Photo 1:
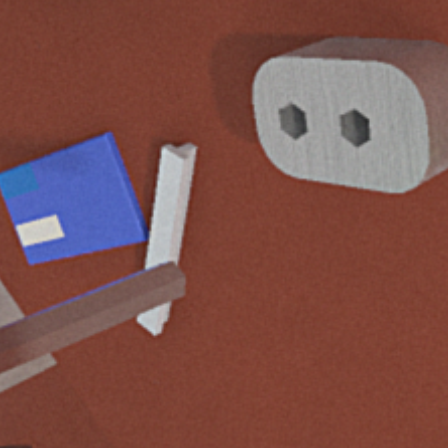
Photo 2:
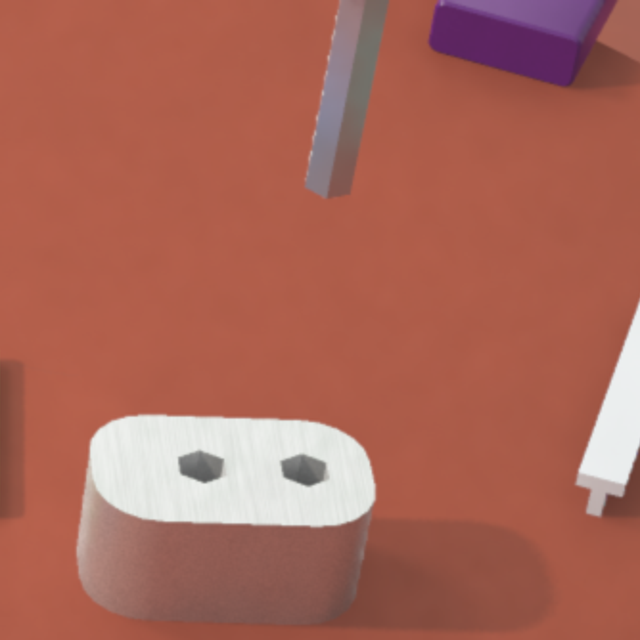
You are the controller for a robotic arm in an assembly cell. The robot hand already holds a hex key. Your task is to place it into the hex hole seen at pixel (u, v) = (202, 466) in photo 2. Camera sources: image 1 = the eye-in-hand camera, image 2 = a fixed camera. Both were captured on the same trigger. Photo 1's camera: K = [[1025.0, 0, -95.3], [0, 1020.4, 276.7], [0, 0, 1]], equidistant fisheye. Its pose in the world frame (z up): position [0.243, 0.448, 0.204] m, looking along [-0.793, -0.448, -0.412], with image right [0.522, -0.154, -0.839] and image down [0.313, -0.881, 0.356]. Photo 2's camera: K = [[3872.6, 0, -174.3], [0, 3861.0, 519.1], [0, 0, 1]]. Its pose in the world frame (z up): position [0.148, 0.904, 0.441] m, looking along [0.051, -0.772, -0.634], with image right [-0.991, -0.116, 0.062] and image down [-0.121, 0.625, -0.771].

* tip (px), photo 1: [174, 278]
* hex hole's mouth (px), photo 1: [355, 127]
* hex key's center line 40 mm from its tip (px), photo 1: [26, 339]
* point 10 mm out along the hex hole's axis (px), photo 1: [329, 139]
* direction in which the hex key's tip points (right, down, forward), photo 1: [0.85, -0.30, 0.43]
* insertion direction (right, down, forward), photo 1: [0.84, -0.36, 0.41]
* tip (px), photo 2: [328, 185]
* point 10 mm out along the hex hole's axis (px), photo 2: [209, 421]
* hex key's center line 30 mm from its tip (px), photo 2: [355, 44]
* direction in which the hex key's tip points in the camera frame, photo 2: [-0.07, 0.73, 0.68]
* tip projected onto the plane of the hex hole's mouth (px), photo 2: [292, 390]
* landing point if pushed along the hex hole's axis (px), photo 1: [302, 212]

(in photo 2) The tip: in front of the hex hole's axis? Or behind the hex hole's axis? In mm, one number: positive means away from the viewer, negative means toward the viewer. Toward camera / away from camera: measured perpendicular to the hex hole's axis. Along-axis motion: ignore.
26

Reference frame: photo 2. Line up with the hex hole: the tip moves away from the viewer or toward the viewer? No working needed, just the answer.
toward

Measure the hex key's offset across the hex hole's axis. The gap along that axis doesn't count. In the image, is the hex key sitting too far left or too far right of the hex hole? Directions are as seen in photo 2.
Right

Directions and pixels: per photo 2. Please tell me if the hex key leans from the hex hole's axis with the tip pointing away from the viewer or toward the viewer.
away

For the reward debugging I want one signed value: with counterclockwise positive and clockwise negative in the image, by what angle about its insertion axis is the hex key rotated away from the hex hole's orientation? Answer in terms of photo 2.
-11°

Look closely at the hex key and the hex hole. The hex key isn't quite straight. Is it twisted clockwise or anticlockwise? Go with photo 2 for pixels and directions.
clockwise

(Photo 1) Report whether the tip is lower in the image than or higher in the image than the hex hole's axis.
lower

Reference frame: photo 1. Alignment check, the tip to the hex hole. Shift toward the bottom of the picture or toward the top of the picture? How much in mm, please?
up, 12 mm

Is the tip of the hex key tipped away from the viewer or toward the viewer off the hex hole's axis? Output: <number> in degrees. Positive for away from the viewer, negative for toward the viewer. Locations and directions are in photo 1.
2
